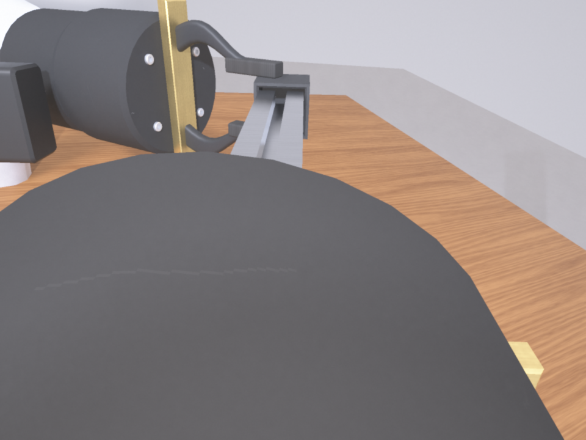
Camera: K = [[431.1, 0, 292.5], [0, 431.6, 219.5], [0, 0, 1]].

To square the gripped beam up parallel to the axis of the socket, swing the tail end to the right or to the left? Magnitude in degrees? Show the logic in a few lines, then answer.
Tip at (281, 113)
50 mm back along its center line: (273, 149)
If it were straight, that would be at (273, 149)
The difference has a component of 0.2 px to the right
At about 2.81 px/mm, that's 0.2 / 2.81 = 0.1 mm
Its tail end leans asin(0.1 / 50) = 0° that way
So: 0°
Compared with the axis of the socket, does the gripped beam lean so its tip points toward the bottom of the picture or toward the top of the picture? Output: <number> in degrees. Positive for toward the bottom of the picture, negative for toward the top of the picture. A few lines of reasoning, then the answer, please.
Tip at (281, 113)
50 mm back along its center line: (273, 149)
If it were straight, that would be at (273, 149)
The difference has a component of 0.1 px toward the top of the picture
At about 2.69 px/mm, that's 0.1 / 2.69 = 0.0 mm
Its tail end leans asin(0.0 / 50) = 0° that way
So: 0
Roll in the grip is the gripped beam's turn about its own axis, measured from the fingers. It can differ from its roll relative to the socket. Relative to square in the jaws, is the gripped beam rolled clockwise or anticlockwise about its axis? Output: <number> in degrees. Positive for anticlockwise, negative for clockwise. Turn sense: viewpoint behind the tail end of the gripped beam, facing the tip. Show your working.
Across its tip, its midline runs from (259, 112) to (302, 114)
Square in the fingers, that would run from (259, 112) to (302, 114)
So it's rolled about 0°
So: 0
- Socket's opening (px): (281, 111)
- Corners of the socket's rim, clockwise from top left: (258, 87), (304, 89), (303, 134), (259, 133)
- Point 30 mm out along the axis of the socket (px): (277, 131)
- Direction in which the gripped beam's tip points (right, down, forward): [0.03, -0.48, 0.88]
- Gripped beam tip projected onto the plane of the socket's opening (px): (281, 112)
